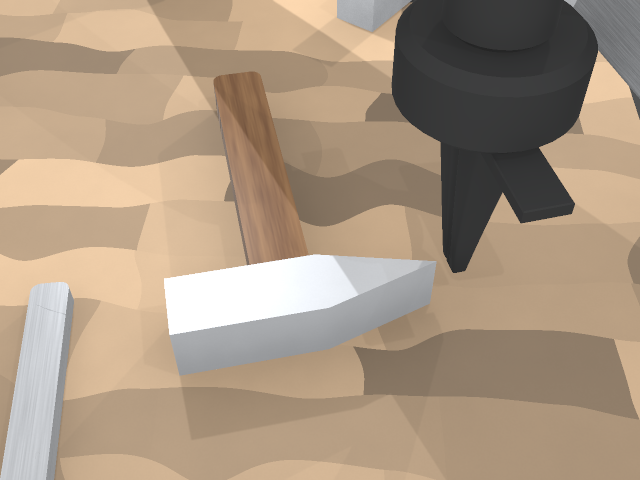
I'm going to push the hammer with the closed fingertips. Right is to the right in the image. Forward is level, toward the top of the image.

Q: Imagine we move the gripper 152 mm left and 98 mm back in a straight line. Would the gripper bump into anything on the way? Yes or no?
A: Yes
